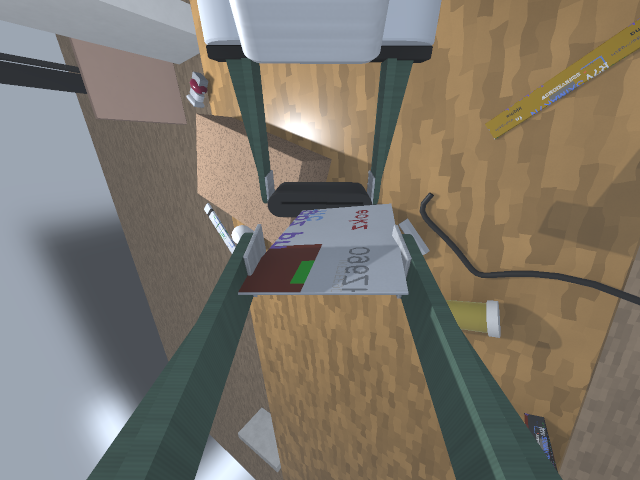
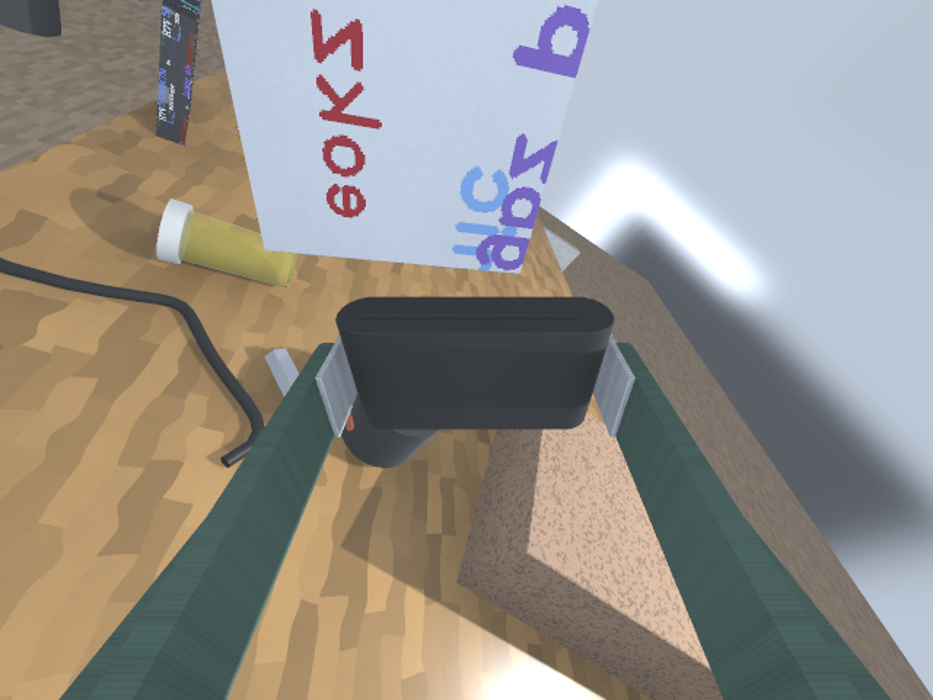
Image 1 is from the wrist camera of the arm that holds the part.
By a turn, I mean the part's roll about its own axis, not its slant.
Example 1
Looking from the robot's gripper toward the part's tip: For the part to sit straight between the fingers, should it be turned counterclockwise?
no
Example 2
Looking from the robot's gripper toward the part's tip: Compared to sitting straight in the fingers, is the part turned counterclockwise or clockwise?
counterclockwise
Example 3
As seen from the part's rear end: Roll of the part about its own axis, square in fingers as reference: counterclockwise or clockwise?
counterclockwise
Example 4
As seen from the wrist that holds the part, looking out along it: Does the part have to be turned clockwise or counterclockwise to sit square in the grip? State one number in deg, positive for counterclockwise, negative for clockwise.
-8
